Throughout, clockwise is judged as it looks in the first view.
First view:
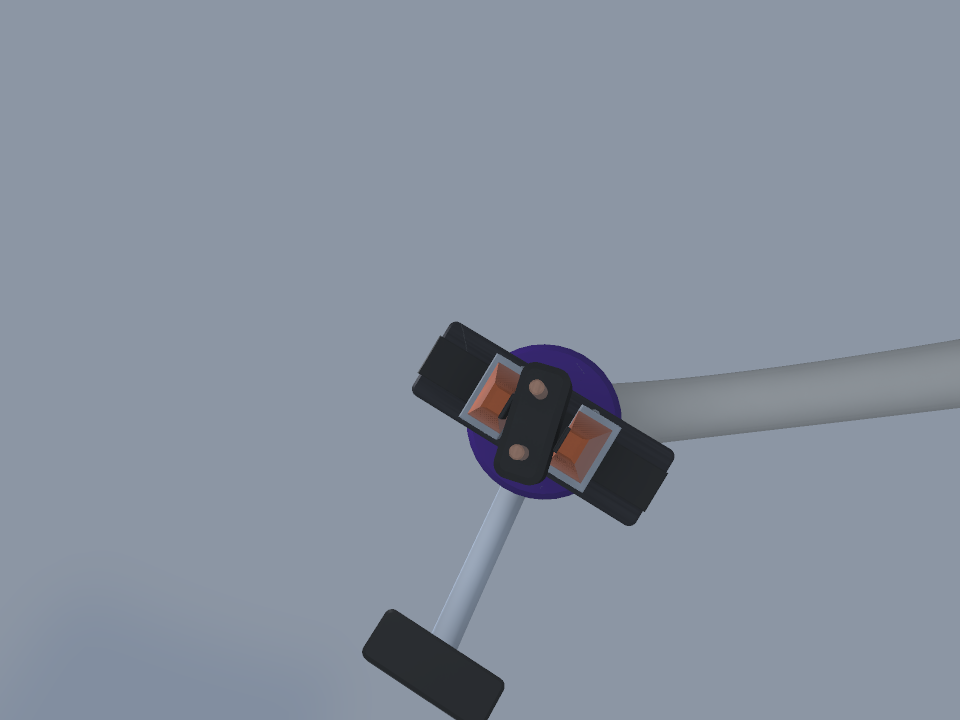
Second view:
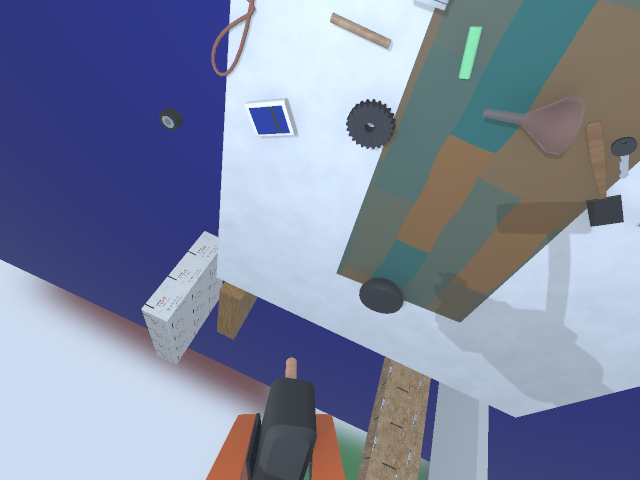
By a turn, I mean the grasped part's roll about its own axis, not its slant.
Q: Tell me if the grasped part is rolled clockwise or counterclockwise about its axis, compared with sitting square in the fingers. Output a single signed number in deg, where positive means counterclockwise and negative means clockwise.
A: 14
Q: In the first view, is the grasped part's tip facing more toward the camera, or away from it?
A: toward
